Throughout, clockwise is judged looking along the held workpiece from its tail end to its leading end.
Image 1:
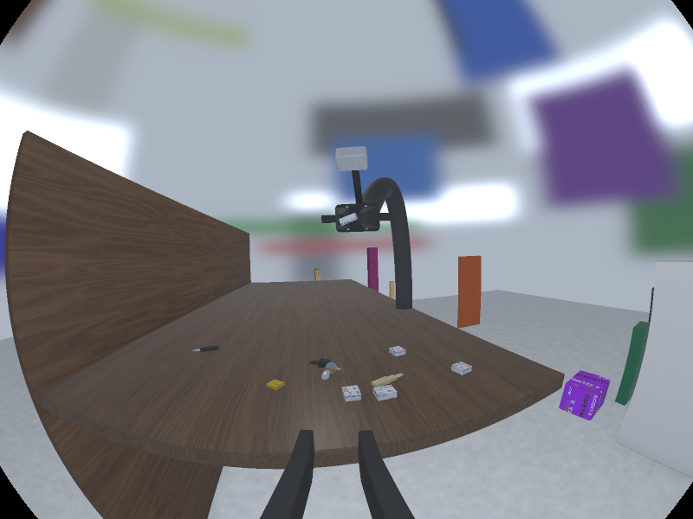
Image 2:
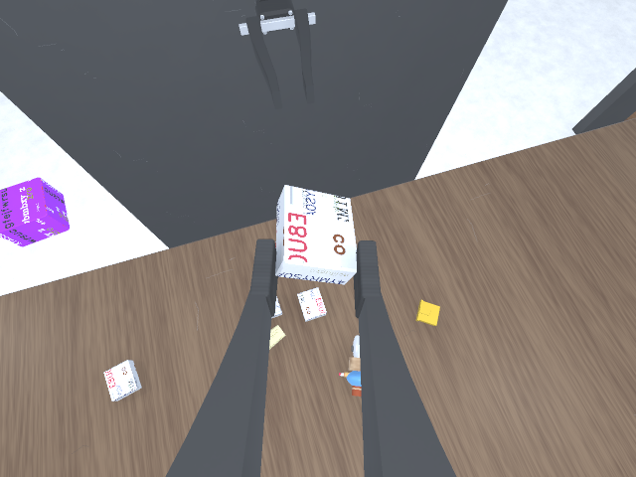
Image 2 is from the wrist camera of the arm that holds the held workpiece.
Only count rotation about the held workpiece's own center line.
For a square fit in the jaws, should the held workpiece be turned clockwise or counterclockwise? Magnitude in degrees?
19° counterclockwise
